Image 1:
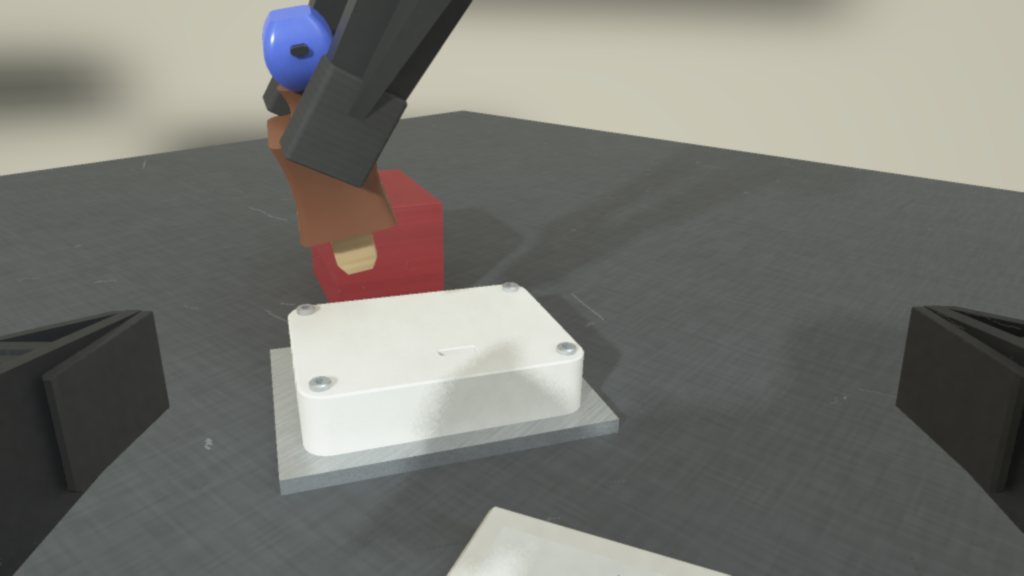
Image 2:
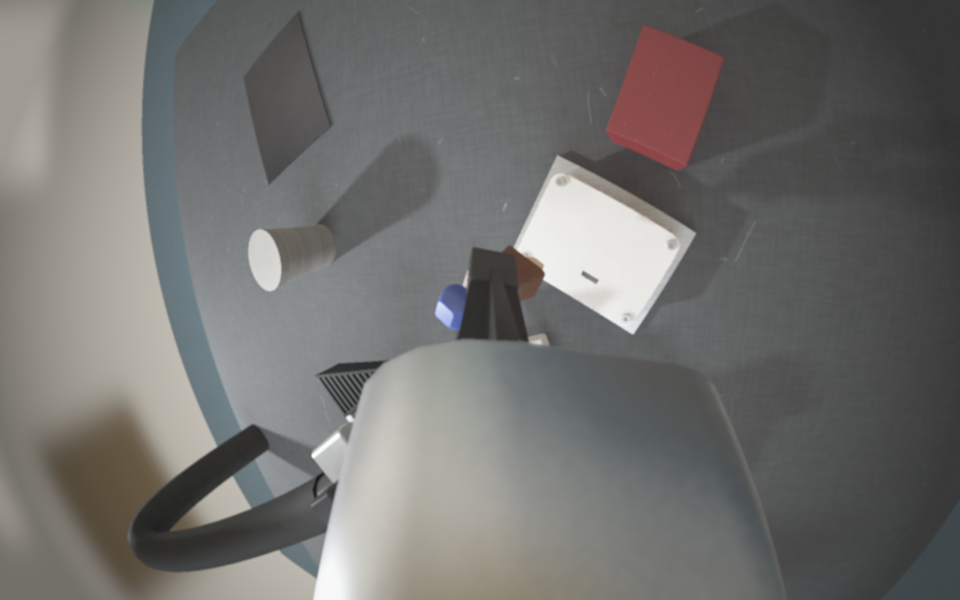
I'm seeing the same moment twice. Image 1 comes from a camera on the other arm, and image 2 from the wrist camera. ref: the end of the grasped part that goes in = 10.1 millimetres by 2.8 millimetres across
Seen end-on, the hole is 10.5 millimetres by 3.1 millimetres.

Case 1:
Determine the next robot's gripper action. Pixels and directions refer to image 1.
Swing the grasped part's back end 8.3° to the right and 16.2° away from the viewer, pivoting on its tip. Turn it 2.7° anticlockwise, as seen from its back end. Shift the grasped part 25 mm to the right and 4 mm away from the viewer. Then slide it straight in.
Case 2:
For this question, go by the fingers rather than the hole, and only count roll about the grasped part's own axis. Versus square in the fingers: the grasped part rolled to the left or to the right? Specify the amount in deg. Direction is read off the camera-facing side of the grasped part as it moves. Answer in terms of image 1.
Left, 6.1°
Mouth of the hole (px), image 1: (457, 350)
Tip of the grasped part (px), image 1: (360, 269)
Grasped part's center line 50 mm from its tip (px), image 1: (309, 82)
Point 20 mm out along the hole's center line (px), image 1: (456, 284)
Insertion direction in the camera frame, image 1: [-0.02, 0.93, 0.37]
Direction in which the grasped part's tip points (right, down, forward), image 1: [0.08, 0.77, 0.63]
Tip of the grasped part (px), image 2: (538, 261)
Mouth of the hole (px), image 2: (589, 277)
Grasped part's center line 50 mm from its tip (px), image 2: (470, 299)
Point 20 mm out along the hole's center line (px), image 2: (584, 286)
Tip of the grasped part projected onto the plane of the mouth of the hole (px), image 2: (551, 252)
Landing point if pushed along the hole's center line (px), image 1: (365, 361)
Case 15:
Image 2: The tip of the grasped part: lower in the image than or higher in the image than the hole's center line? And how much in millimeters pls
Higher, 11 mm
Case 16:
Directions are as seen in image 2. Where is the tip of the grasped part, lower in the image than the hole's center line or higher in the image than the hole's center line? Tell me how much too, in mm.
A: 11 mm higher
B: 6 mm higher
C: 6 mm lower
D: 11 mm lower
A
